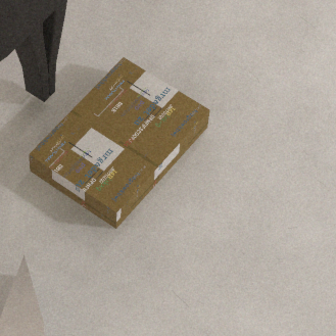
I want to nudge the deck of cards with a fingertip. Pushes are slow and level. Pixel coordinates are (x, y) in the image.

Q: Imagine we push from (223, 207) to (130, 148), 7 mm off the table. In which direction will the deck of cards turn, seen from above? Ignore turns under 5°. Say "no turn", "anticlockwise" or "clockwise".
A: no turn
